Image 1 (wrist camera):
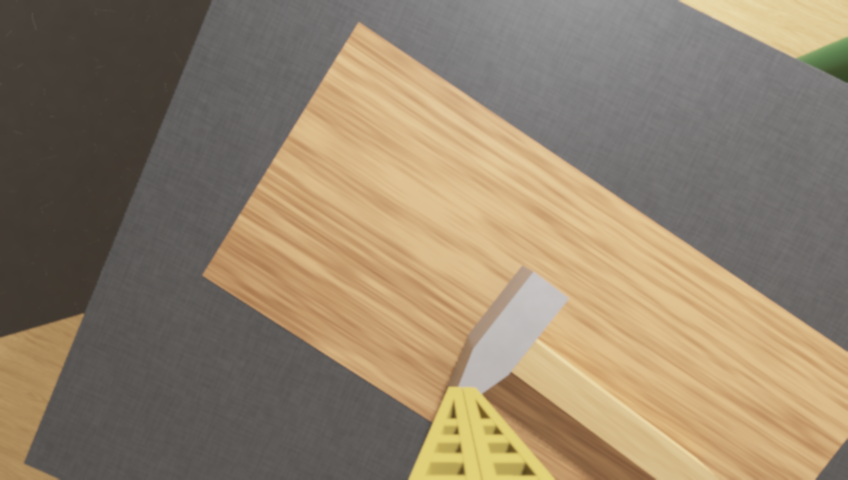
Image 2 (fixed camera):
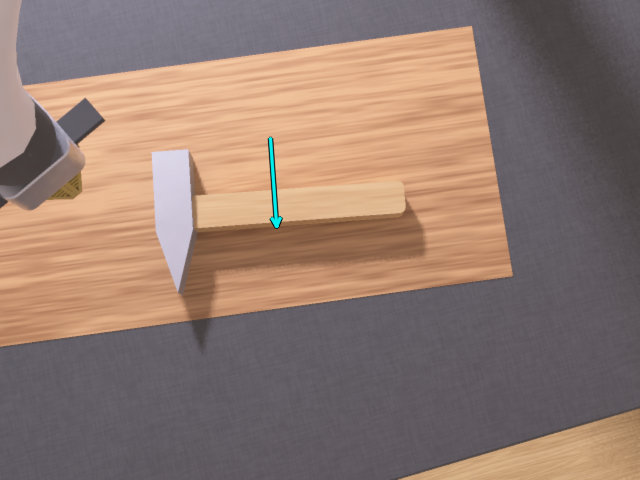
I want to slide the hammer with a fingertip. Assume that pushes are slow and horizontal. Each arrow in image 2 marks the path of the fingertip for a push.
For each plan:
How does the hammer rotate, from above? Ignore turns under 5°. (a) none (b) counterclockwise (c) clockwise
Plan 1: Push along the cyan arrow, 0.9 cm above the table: c
